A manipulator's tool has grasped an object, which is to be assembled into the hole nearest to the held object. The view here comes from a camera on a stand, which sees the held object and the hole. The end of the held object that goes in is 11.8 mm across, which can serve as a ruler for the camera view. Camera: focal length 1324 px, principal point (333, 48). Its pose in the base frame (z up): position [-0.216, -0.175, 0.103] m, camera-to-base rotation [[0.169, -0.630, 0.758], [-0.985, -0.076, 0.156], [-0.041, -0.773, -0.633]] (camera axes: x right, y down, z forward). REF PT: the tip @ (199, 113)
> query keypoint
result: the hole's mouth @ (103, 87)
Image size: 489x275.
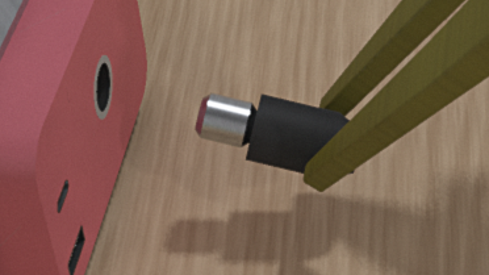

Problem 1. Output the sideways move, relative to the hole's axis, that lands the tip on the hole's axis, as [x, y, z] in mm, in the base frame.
[5.5, 0.3, 2.6]
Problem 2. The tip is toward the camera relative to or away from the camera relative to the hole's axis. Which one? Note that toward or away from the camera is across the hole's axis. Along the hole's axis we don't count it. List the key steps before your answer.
Tip at (199, 113), hole at (103, 87)
Gap along the axis ≈ 25.6 mm
Pushed straight in, it lands at (99, 109)
Its miss has a component of 2.6 px toward the camera
Scale that way ≈ 1.12 px/mm
Offset = 2.6 / 1.12 = 2.3 mm
Answer: Toward
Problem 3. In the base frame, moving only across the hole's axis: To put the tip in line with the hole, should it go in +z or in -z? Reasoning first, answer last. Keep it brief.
Move down in the image ≈ -5.6 mm, along [-0.67, -0.04, -0.74]
Move away from the camera ≈ 2.3 mm, along [0.74, 0.04, -0.67]
z: -5.6 × -0.74 + 2.3 × -0.67 = 2.6 mm
Answer: +z
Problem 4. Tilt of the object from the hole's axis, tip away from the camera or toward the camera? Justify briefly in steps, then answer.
If it were straight, the object would be seen about 78° from end-on
It's seen about 87° from end-on
Its back end leans 87 - 78 = 9° away from the camera, so its tip points toward the camera
Answer: Toward
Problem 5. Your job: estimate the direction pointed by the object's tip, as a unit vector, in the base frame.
[-0.04, 0.97, 0.25]
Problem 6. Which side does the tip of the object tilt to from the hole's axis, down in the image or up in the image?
Up
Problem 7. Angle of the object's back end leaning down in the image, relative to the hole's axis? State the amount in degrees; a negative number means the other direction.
11
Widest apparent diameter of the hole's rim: 49 px
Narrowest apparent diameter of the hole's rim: 14 px
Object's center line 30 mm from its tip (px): (315, 141)
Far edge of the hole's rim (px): (110, 87)
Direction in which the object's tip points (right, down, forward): [-0.97, -0.24, -0.04]
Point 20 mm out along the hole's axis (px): (180, 90)
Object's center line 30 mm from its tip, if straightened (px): (317, 119)
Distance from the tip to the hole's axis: 6.1 mm
